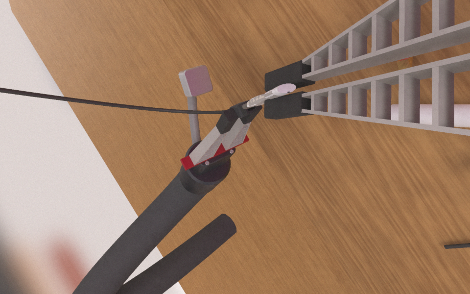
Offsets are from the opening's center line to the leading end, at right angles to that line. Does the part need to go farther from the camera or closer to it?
Farther from the camera, by 9.4 mm.
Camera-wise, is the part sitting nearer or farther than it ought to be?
nearer
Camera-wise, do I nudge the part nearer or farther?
farther
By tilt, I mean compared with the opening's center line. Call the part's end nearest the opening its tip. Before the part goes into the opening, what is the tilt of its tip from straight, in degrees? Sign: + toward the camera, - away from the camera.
-5°
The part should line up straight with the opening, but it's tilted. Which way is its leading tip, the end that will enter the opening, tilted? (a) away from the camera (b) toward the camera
a
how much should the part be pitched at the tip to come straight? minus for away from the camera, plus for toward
+5°
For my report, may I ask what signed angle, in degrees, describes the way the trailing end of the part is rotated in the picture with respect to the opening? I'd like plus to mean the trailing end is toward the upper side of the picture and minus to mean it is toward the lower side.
+4°
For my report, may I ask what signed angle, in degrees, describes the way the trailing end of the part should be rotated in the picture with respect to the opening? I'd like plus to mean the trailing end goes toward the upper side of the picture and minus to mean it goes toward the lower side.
-4°
